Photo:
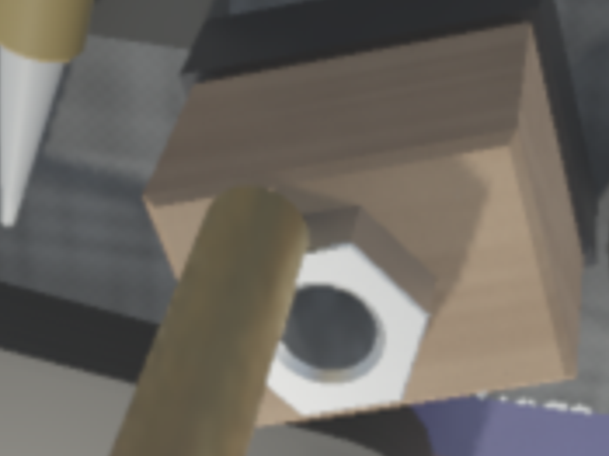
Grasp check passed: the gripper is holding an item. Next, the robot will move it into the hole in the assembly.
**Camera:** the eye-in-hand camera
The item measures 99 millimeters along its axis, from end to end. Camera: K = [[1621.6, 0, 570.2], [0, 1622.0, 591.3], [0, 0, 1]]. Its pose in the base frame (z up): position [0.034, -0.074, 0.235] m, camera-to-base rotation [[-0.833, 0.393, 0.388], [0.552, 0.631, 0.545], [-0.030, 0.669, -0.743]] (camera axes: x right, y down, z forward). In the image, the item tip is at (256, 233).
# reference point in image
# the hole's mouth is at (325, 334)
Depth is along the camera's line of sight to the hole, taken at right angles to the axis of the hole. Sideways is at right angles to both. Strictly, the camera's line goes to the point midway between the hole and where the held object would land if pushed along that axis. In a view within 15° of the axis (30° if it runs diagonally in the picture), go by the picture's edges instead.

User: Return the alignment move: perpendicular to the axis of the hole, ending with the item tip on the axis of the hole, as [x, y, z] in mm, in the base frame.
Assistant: [2.7, 16.1, 0.0]
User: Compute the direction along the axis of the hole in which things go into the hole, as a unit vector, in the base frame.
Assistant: [0.00, 0.00, -1.00]
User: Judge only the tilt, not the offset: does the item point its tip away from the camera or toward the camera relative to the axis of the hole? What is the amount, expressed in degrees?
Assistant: 0.0 deg
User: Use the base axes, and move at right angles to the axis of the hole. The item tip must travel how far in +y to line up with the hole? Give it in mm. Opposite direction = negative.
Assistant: 16.1
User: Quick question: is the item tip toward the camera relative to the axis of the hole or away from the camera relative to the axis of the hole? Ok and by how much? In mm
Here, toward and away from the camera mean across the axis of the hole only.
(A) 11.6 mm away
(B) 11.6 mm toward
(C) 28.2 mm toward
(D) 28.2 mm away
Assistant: B
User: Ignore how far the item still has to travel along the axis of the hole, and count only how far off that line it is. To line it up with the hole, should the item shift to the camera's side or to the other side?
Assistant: the other side
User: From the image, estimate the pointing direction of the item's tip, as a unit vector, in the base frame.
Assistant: [0.00, 0.00, -1.00]
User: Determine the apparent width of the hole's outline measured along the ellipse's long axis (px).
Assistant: 103 px
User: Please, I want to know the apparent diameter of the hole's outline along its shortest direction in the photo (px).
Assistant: 84 px
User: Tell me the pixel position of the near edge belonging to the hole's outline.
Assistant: (338, 293)
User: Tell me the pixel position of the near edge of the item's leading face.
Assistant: (268, 188)
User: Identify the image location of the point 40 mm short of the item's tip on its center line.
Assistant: (187, 431)
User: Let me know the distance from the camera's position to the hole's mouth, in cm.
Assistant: 21.0 cm
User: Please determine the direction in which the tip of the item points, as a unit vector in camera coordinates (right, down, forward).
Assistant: [0.03, -0.67, 0.74]
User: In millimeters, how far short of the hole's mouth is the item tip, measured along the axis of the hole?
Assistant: 1.0 mm
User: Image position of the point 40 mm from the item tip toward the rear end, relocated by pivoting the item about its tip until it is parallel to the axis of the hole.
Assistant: (187, 431)
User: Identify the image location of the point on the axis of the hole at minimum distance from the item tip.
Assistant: (323, 338)
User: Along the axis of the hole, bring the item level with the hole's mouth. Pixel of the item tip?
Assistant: (257, 228)
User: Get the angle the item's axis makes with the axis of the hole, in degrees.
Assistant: 0.0 deg
